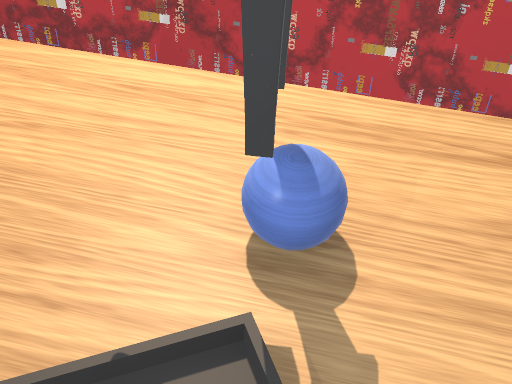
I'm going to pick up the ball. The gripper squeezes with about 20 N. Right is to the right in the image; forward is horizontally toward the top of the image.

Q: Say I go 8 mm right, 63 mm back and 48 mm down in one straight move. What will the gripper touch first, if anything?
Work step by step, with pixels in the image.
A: Path of the gripper's tip: [266, 116] to [279, 265]
Height above the table: 80 mm to 33 mm
After 35 mm, a finger hits the ball at [289, 148].
Answer: The ball
